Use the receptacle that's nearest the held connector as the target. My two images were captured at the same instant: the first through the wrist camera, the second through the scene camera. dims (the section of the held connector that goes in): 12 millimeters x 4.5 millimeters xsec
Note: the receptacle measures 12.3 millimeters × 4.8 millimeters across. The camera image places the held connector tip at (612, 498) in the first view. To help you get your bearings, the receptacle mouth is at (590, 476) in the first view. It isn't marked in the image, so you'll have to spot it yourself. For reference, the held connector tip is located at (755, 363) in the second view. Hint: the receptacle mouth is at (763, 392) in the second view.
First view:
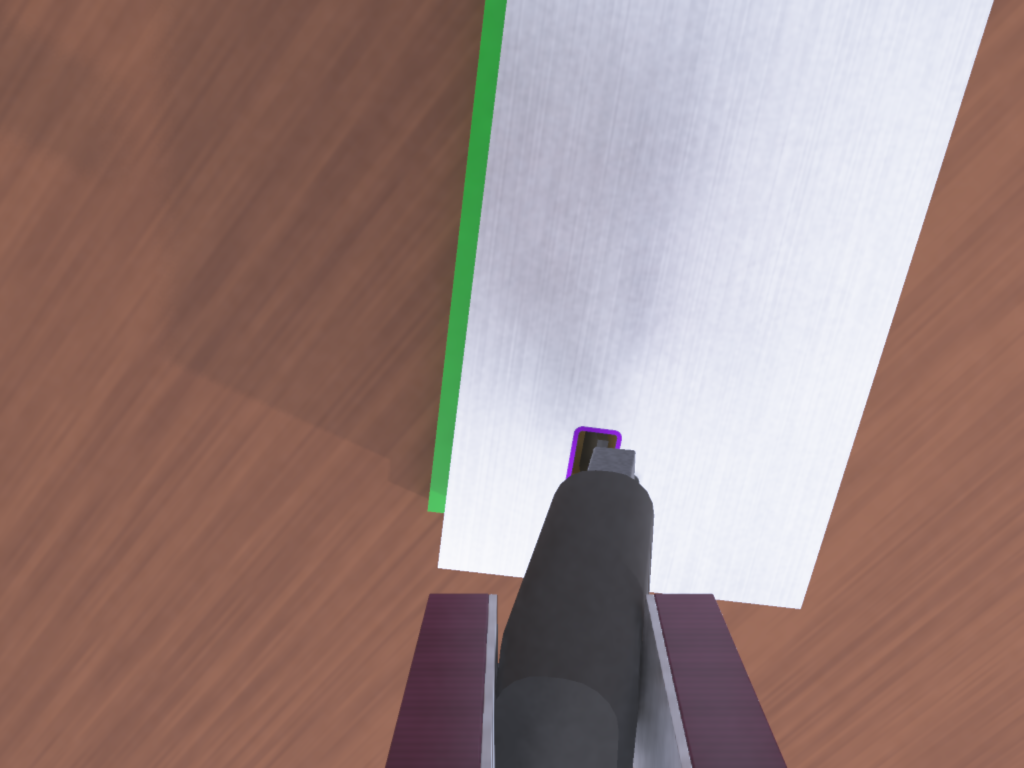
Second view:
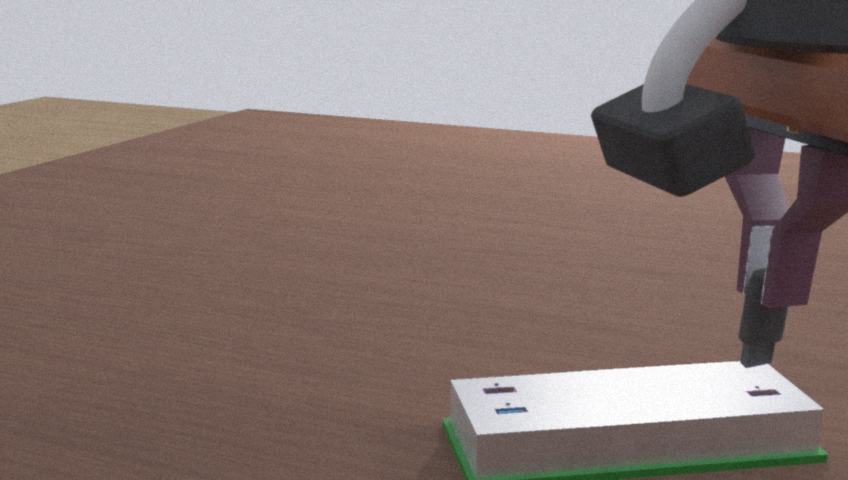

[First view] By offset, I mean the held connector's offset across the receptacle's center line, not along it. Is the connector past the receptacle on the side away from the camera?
No
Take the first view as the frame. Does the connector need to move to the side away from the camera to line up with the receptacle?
Yes
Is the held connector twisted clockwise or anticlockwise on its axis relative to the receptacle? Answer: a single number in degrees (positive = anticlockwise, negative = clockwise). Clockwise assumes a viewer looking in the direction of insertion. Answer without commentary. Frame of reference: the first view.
8
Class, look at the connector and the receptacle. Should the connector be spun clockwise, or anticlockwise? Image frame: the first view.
clockwise
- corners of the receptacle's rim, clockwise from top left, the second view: (746, 391), (774, 389), (780, 394), (751, 396)
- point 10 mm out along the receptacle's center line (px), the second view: (765, 369)
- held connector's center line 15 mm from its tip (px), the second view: (761, 331)
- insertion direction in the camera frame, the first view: [0.00, -0.38, 0.92]
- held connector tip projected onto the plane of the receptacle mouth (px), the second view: (752, 392)
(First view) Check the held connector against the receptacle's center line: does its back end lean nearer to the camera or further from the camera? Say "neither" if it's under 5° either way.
nearer
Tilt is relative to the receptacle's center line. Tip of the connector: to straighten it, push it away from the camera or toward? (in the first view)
Toward
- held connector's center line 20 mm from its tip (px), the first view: (591, 595)
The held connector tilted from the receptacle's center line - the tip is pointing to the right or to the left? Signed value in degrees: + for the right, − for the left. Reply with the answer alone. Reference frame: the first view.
10
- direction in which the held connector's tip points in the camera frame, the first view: [0.19, -0.30, 0.93]
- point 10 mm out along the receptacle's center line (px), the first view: (597, 518)
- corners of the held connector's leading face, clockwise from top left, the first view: (594, 445), (636, 449), (630, 549), (590, 545)
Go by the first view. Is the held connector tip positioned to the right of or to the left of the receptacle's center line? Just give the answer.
right
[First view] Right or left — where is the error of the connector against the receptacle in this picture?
Right
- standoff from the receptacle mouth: 12.7 mm
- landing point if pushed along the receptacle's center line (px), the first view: (602, 446)
